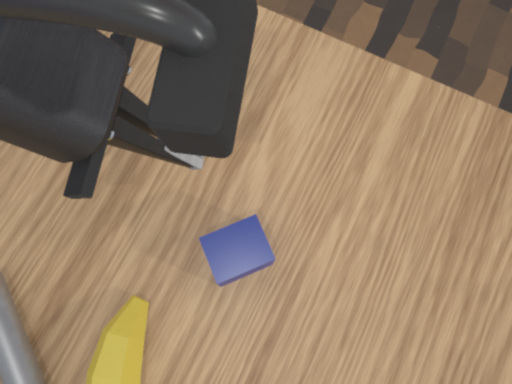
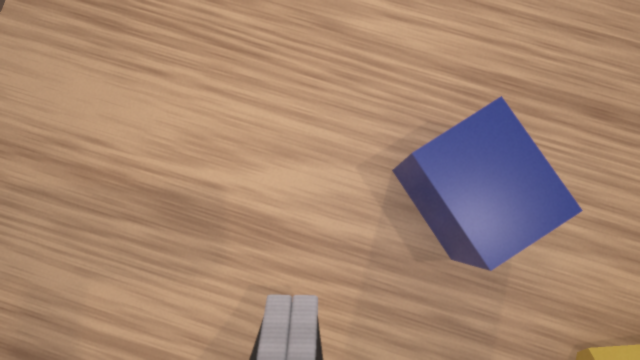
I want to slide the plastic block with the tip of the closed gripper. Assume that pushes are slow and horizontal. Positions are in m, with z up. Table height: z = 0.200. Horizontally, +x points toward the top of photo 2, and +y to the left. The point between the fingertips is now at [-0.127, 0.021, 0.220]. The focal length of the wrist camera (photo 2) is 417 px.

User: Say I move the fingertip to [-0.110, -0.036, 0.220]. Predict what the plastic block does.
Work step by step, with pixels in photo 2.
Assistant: The push goes from [293, 305] to [492, 244].
In photo 2, it goes mostly right.
The center of mass is at [473, 187]. Projected to the push's height, it's at [477, 186].
The push's line passes below the center of mass.
Pushing right, below the center of mass, turns it counterclockwise.
Answer: It slides, and turns counterclockwise by about 30° (seen from above).
